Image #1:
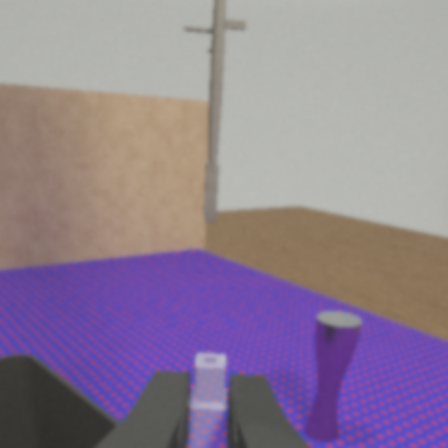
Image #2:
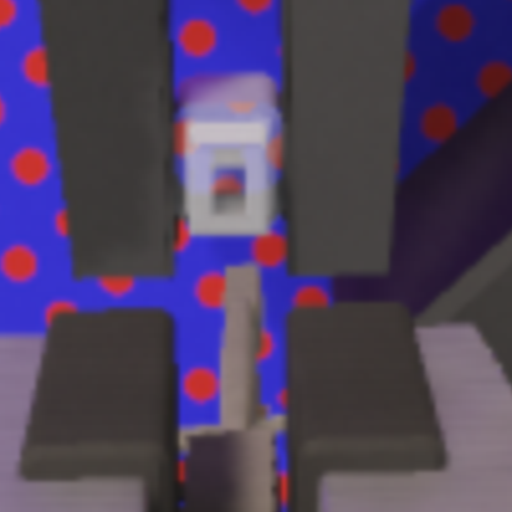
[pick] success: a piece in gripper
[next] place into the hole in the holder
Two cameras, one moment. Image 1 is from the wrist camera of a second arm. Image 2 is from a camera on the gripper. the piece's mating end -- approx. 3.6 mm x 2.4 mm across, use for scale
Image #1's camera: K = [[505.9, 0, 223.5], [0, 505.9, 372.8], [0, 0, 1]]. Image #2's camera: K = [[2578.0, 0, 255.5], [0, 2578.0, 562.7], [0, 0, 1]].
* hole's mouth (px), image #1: (210, 359)
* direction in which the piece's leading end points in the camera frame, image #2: [0.00, -0.36, 0.93]
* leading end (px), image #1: (209, 221)
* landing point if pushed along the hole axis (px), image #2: (243, 191)
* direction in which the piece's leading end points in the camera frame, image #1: [-0.06, 0.92, 0.39]
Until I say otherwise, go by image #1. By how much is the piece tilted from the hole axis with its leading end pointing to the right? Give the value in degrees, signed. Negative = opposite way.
-1
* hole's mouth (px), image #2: (228, 191)
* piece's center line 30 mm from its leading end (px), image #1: (217, 47)
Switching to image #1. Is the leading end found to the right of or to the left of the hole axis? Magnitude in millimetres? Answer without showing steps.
left, 1.3 mm
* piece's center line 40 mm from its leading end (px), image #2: (239, 469)
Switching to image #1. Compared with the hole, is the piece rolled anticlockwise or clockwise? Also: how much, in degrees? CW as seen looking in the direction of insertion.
Unclear from this view: somewhere between 9° clockwise and 19° anticlockwise. I'd look again from closer, or from another side.
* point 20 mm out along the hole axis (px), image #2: (227, 252)
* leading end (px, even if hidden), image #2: (245, 286)
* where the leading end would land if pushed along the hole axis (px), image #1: (205, 359)
